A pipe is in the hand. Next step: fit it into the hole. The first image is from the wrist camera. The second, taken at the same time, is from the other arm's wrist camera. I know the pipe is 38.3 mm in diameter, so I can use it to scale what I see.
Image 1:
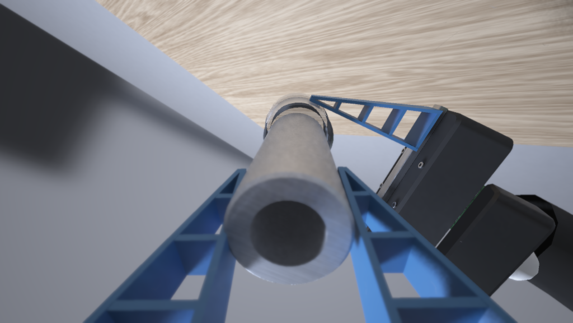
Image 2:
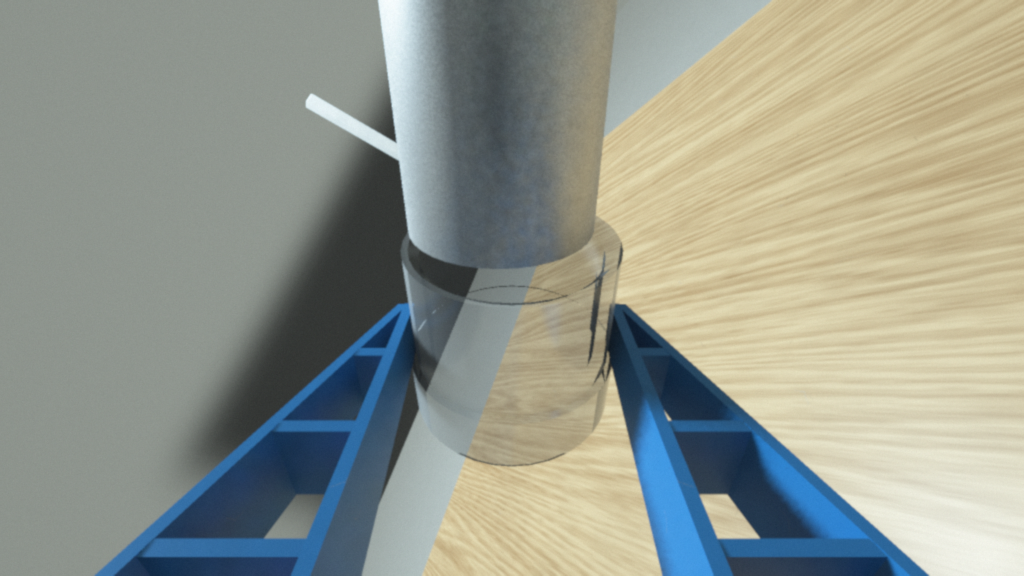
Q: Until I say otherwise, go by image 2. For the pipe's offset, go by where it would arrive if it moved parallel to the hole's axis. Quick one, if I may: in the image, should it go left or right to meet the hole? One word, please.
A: right
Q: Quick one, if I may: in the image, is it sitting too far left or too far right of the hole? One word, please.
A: left
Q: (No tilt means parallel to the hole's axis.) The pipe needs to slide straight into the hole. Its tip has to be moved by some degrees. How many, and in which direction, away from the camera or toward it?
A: 2.9 degrees, away from the camera.
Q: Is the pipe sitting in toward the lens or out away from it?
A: out
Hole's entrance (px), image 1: (298, 138)
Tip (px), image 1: (296, 142)
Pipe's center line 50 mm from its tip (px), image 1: (293, 170)
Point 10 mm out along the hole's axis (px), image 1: (298, 142)
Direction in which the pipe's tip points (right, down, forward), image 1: [0.06, -0.33, 0.94]
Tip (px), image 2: (501, 223)
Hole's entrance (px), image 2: (511, 241)
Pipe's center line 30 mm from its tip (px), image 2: (499, 65)
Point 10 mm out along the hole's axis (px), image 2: (511, 197)
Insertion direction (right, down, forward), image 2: [0.00, 0.82, 0.58]
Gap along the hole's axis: 0.0039 m
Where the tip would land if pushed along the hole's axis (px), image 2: (501, 239)
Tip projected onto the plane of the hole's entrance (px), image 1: (296, 140)
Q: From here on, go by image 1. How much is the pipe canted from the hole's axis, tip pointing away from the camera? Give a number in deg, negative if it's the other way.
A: 1.5
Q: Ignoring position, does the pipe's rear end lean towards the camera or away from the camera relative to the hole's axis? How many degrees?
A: Towards, 1.5°
